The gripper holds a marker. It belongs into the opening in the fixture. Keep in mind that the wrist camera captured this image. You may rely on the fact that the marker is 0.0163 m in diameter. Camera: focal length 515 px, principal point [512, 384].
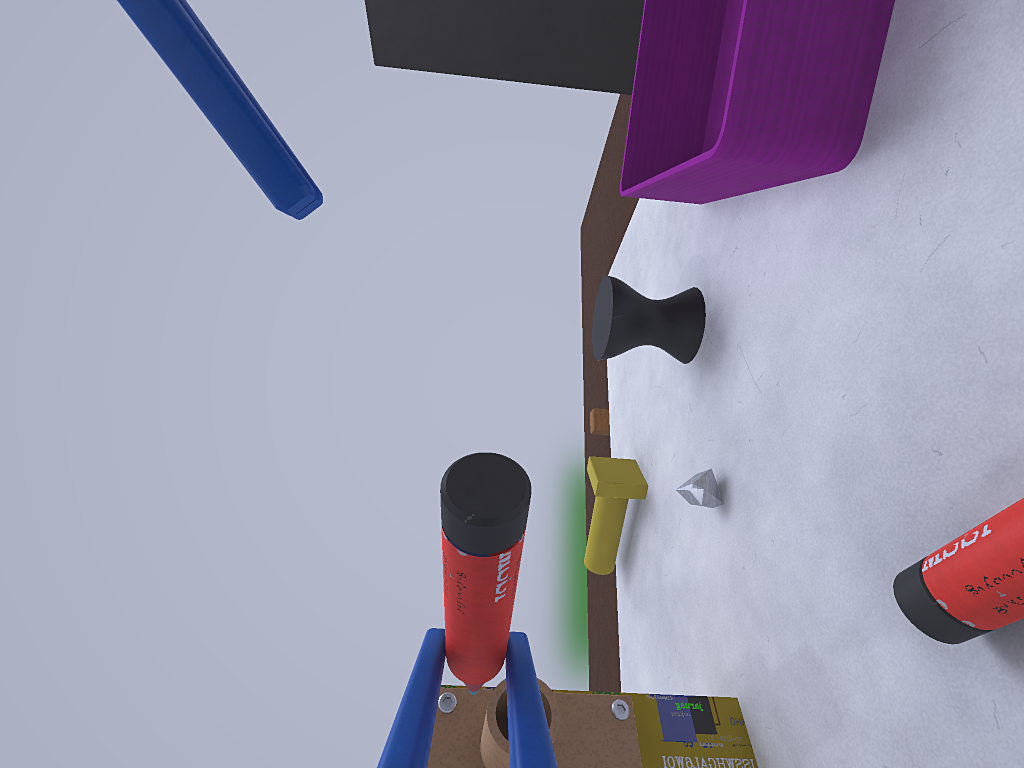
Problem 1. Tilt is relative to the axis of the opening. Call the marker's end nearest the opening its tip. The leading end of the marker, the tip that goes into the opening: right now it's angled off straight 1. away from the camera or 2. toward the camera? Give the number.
1
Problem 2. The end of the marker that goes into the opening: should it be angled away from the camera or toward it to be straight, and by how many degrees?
Toward the camera, 2°
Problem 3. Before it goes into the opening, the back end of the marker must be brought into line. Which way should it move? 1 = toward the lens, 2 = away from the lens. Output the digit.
2
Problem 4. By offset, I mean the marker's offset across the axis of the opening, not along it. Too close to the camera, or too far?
Too far.
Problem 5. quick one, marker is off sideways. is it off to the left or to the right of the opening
to the left
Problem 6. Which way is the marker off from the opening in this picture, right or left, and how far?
Left, 16.8 mm
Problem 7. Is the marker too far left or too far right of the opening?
left
